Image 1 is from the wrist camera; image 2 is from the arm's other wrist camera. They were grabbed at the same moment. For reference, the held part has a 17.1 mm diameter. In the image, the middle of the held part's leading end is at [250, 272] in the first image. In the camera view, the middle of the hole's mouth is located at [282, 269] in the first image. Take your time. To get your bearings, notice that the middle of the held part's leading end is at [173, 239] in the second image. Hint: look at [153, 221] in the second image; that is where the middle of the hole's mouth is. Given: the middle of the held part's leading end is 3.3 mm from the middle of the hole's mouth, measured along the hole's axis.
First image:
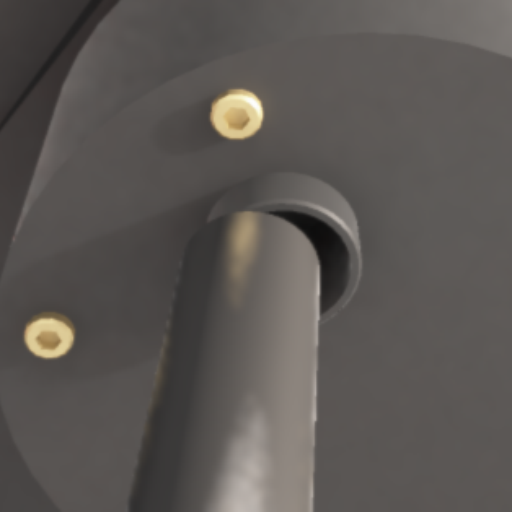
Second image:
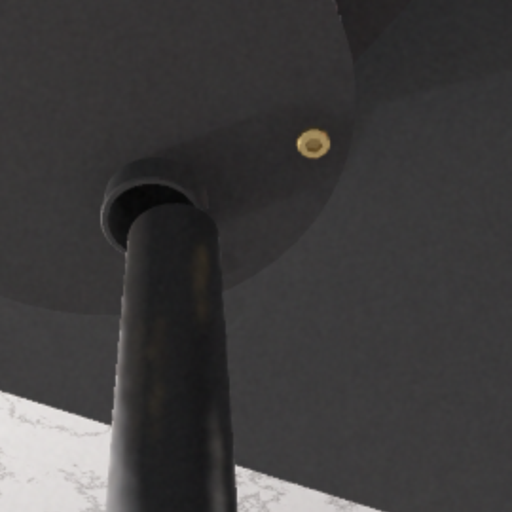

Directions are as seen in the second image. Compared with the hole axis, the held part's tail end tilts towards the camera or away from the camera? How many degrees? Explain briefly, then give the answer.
If it were straight, the held part would be seen about 37° from end-on
It's seen about 39° from end-on
Its tail end leans 39 - 37 = 2° away from the camera, so its tip points towards the camera
So: 2° away
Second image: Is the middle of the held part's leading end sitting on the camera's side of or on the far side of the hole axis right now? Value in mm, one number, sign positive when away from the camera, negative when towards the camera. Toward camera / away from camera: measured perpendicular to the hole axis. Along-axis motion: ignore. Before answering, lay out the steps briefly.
The second image: tip at [173, 239], hole at [153, 221]
The first image: tip at [250, 272], hole at [282, 269]
Let g be the gap along the axis, d the offset away from the second image's camera, and s the offset to the right in the second image
s ≈ 4.2 mm
In the second image it looks 2.9 mm out along the axis: 0.59 g + 0.81 d - 0.02 s = 2.9
In the first image it looks 0.2 mm out along the axis: 0.56 g - 0.82 d - 0.14 s = 0.2
Solving: g = 3.3 mm, d = 1.3 mm
So: +1.3
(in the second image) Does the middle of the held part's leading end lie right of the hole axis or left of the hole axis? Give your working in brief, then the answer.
Tip at [173, 239], hole at [153, 221]
Gap along the axis ≈ 3.3 mm
Pushed straight in, it lands at [175, 229]
Its miss has a component of 22.3 px right
Scale that way ≈ 5.28 px/mm
Offset = 22.3 / 5.28 = 4.2 mm
So: right
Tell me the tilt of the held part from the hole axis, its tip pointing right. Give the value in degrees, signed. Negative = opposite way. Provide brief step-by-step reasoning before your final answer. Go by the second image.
Tip at [173, 239]
50 mm back along its center line: [172, 470]
If it were straight, that would be at [150, 463]
The difference has a component of 22.9 px right
At about 7.42 px/mm, that's 22.9 / 7.42 = 3.1 mm
Its tail end leans asin(3.1 / 50) = 4° that way, so its tip points left
So: -4
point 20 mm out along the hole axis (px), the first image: [284, 371]
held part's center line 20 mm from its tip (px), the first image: [237, 372]
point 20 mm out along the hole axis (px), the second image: [143, 290]
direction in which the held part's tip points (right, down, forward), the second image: [-0.13, -0.52, 0.84]
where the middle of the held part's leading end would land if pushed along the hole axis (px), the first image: [250, 257]
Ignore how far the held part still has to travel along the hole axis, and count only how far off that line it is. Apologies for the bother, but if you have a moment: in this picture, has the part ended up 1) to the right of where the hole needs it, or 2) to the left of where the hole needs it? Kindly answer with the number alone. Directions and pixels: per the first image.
2
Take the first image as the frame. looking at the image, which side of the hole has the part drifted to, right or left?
left
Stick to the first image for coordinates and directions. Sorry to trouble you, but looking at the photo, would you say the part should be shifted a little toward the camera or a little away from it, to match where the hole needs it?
away
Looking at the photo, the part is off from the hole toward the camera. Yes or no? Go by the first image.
Yes
